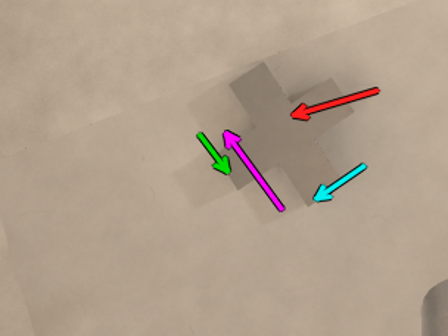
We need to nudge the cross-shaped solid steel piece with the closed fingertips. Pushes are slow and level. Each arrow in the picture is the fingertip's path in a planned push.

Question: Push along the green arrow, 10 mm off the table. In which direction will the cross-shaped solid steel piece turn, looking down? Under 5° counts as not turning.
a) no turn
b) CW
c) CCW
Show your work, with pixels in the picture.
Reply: The push goes from (200, 135) to (227, 171).
In the picture, it goes mostly down.
The center of mass is at (285, 132).
The push's line passes left of the center of mass.
Pushing down, left of the center of mass, turns it counterclockwise.
Answer: c
